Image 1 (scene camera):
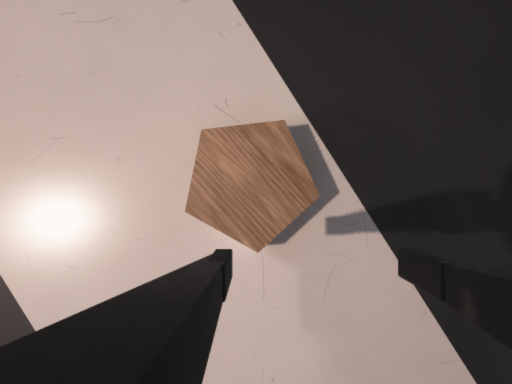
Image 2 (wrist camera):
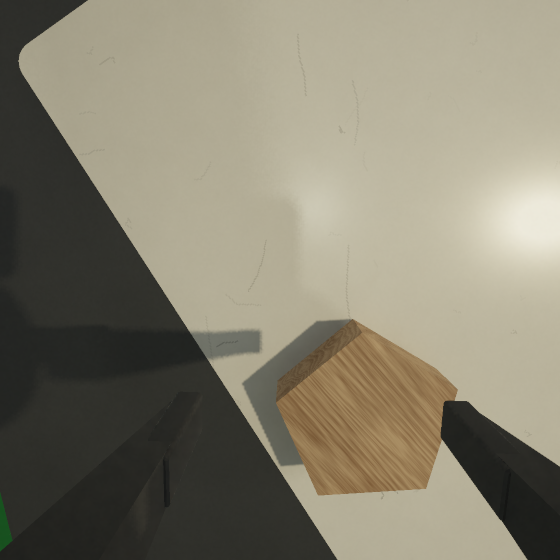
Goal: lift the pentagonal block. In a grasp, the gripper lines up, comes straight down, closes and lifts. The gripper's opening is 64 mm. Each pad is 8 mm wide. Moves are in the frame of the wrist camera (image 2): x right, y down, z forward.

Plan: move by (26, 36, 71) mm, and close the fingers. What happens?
A finger hits the pentagonal block on the way in.
